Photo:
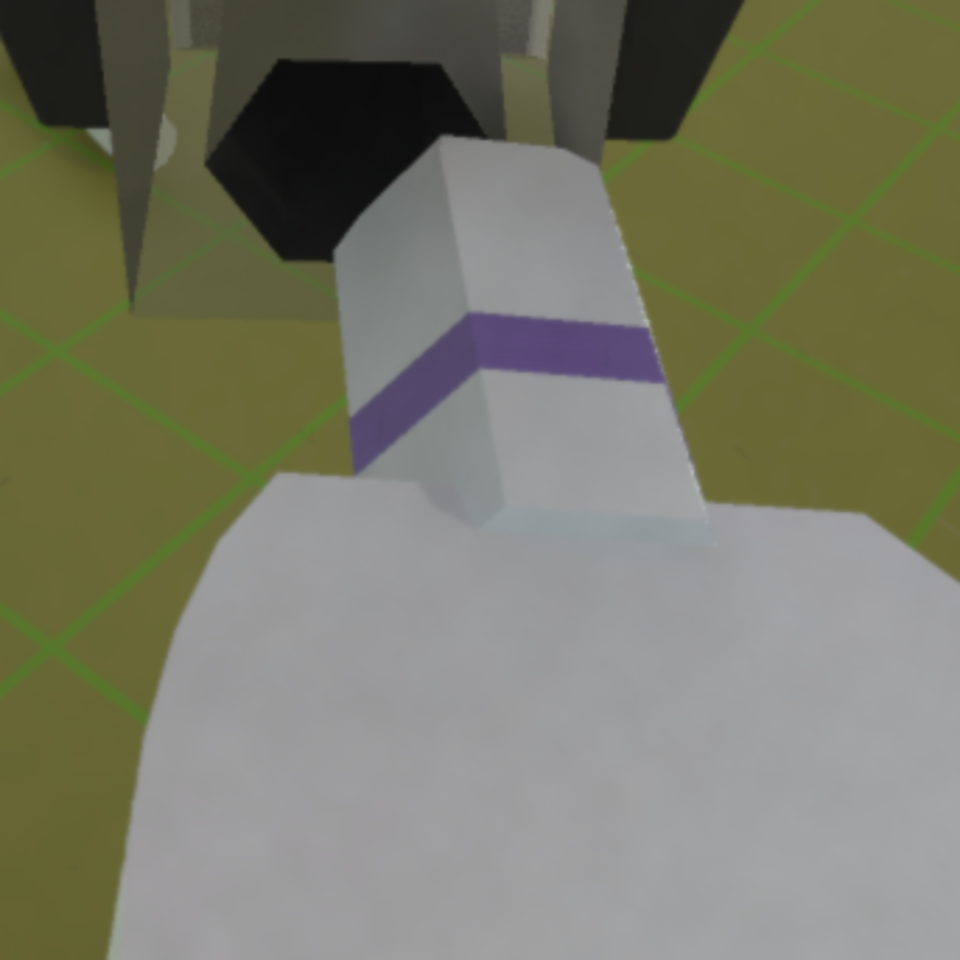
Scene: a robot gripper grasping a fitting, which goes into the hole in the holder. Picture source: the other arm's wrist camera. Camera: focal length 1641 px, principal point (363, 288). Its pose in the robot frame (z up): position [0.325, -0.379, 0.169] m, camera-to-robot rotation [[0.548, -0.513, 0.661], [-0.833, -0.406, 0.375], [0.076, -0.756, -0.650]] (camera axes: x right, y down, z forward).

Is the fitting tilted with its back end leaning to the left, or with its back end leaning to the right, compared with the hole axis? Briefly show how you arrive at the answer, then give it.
Tip at (478, 226)
30 mm back along its center line: (571, 676)
If it were straight, that would be at (506, 708)
The difference has a component of 63.3 px to the right
At about 24.03 px/mm, that's 63.3 / 24.03 = 2.6 mm
Its back end leans asin(2.6 / 30) = 5° that way, so its tip points to the left
Answer: right
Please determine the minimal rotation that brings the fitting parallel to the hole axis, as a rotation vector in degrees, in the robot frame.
[3, -4, -5]
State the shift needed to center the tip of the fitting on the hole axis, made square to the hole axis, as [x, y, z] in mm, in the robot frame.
[-3.8, 5.7, 1.1]
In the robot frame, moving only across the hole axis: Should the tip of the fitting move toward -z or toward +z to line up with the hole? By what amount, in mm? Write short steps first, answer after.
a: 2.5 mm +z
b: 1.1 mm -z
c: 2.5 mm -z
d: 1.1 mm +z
Move to the right ≈ -6.7 mm, along [0.53, -0.84, 0.11]
Move away from the viewer ≈ -1.9 mm, along [0.12, -0.05, -0.99]
z: -6.7 × 0.11 + -1.9 × -0.99 = 1.1 mm
Answer: d
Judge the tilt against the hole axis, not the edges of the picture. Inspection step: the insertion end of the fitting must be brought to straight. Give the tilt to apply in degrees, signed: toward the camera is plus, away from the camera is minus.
4°
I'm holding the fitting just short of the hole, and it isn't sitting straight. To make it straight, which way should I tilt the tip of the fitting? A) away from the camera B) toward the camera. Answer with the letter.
B
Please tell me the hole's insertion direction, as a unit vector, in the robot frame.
[0.84, 0.54, 0.07]
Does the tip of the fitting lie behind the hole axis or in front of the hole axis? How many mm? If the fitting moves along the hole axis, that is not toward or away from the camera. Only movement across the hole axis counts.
behind, 1.9 mm
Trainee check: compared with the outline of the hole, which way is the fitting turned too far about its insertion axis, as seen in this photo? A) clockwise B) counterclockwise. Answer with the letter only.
A
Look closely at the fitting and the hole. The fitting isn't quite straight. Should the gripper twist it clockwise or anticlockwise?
anticlockwise
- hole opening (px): (356, 167)
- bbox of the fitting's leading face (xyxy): [366, 136, 590, 308]
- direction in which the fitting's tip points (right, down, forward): [-0.07, -0.65, 0.76]
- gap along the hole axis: 3.0 mm
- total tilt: 6°
